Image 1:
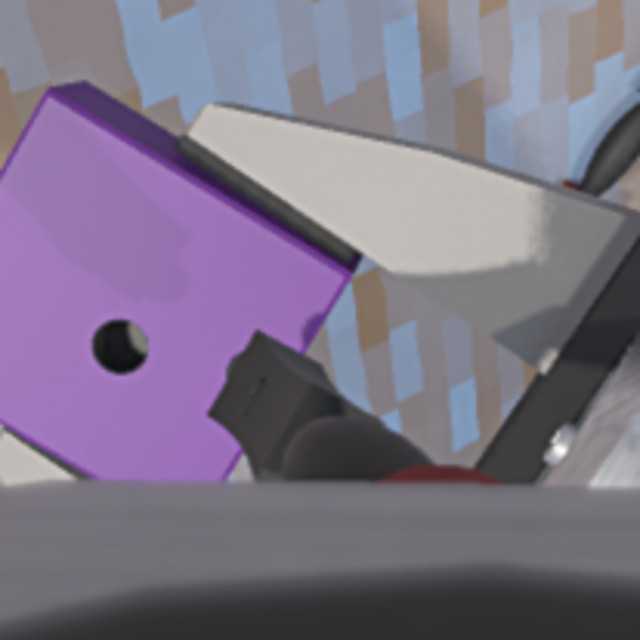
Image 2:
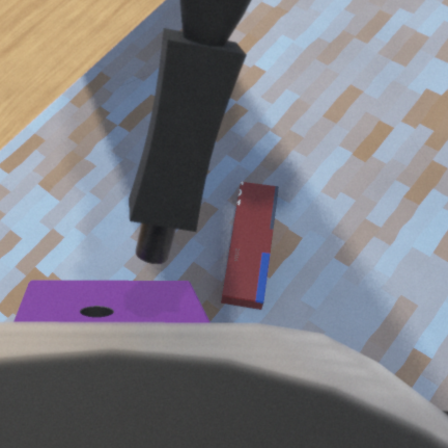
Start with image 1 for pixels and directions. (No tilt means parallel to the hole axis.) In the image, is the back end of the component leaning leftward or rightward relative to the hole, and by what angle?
Rightward, 19°

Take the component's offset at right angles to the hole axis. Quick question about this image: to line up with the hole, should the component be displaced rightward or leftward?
It should be displaced leftward.
